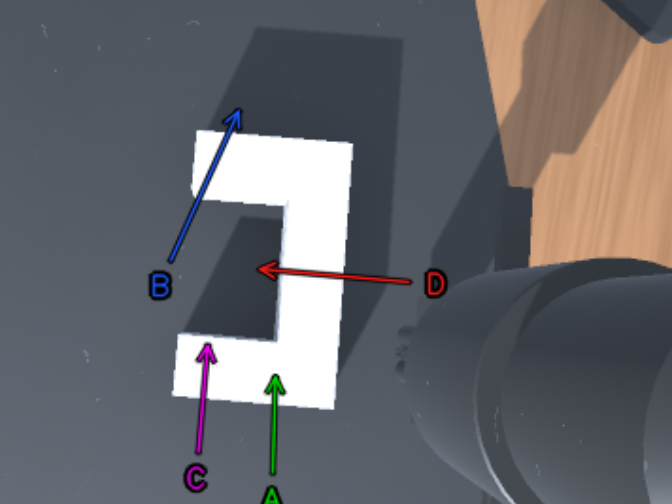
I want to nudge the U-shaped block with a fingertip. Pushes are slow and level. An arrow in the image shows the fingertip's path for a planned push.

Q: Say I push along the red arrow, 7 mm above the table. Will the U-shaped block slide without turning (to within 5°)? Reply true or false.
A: true
